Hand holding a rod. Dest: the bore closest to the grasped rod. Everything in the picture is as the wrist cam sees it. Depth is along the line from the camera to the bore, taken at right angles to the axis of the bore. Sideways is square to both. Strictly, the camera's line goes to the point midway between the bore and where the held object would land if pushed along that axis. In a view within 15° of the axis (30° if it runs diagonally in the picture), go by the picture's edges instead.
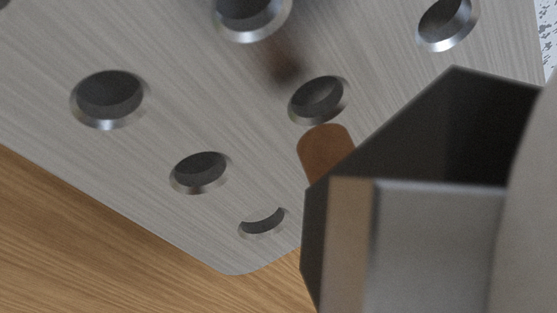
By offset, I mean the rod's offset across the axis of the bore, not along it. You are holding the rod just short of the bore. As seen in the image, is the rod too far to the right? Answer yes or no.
No

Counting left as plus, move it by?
-4 mm

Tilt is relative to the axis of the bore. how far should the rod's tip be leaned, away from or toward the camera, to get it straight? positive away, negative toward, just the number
-3°

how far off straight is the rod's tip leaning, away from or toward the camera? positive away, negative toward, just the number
+3°
